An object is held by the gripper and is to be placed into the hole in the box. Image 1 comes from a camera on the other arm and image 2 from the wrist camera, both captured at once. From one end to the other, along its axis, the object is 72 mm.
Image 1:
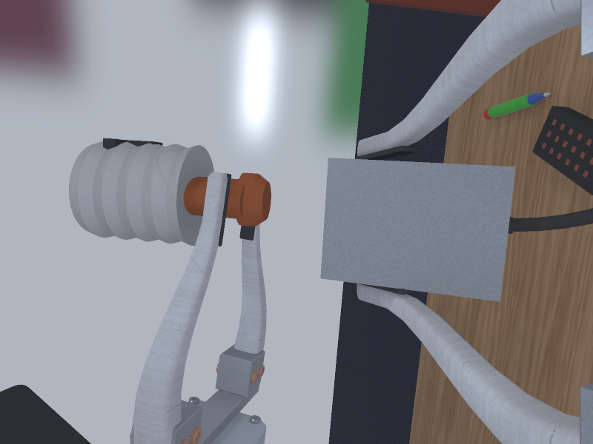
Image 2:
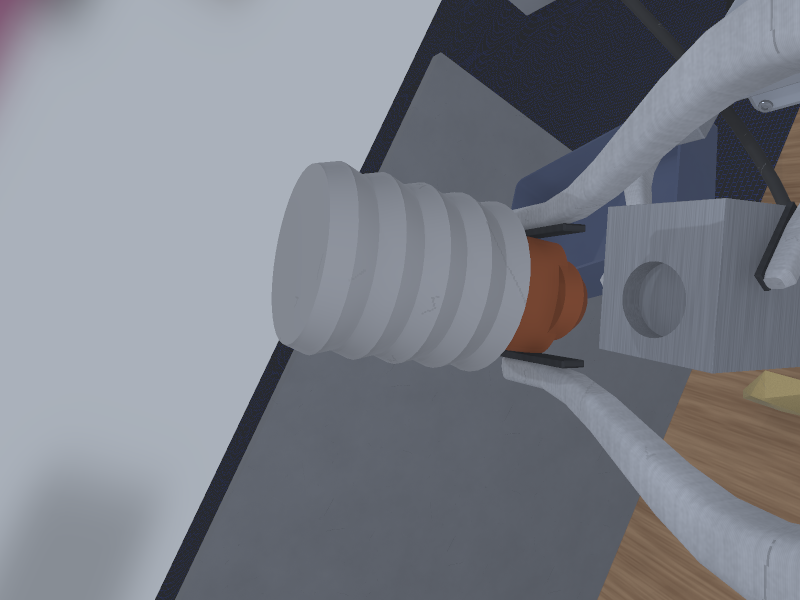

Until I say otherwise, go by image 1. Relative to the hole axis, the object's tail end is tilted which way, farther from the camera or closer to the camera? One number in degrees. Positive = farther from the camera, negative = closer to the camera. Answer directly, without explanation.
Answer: -8

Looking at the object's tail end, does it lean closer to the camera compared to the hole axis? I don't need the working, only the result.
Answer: yes

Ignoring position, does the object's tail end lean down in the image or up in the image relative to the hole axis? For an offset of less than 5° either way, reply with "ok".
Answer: ok

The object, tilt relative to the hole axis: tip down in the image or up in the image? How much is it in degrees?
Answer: 0°
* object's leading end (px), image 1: (266, 200)
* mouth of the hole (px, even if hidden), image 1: (340, 211)
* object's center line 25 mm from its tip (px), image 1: (206, 196)
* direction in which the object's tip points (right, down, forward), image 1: [0.99, 0.08, -0.15]
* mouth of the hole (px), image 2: (652, 299)
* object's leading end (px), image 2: (565, 301)
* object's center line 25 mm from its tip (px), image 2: (486, 287)
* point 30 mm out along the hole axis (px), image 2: (569, 299)
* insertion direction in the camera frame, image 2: [0.90, 0.01, 0.44]
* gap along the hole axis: 29.6 mm
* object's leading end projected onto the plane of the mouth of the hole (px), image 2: (647, 302)
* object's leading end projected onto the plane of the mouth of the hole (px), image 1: (341, 206)

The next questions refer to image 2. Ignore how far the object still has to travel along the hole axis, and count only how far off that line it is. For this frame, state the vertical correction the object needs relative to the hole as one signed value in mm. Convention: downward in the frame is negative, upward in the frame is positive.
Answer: +0.7 mm

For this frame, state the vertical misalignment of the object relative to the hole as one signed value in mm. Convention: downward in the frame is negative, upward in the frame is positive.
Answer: -0.7 mm

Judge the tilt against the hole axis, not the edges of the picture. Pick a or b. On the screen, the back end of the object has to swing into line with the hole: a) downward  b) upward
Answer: a

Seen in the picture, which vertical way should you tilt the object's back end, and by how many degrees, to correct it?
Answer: Down, 8°
